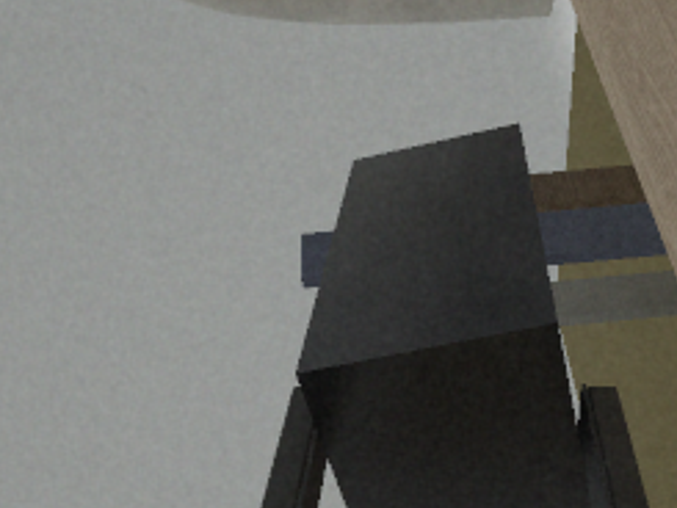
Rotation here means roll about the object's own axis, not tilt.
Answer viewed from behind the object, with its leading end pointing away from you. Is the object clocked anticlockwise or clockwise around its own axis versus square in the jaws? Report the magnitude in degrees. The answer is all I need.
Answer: Anticlockwise, 12.7 deg
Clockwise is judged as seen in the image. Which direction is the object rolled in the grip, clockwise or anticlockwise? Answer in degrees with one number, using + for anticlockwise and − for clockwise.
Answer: 12.7
